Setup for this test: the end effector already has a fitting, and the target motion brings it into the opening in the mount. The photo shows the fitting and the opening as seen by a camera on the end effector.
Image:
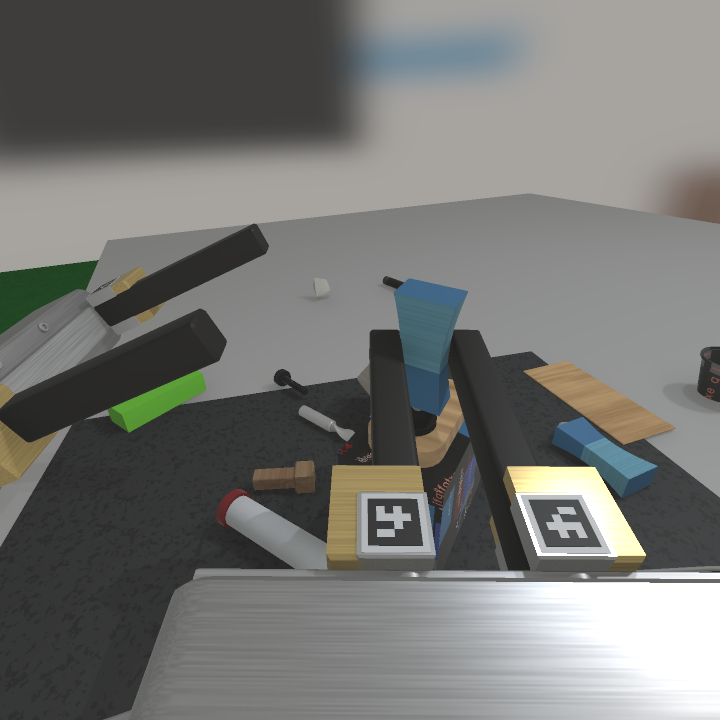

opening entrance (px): (413, 414)
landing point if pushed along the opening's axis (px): (417, 411)
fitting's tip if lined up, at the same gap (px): (413, 410)
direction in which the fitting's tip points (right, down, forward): [0.00, 0.81, 0.58]
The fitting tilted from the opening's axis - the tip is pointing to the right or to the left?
left
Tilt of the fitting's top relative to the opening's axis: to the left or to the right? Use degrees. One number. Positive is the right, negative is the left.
2.6
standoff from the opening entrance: 2.5 mm
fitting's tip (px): (418, 407)
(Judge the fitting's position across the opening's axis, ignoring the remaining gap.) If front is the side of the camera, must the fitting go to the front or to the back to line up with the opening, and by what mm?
To the front, 2.8 mm.
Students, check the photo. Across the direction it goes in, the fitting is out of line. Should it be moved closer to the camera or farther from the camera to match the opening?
Closer
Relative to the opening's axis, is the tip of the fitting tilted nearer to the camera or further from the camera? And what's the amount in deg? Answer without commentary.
5.5° further
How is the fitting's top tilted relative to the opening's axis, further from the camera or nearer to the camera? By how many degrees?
5.5° nearer
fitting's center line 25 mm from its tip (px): (422, 364)
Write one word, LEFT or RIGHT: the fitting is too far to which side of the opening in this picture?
RIGHT
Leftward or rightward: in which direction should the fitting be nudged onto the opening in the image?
Leftward
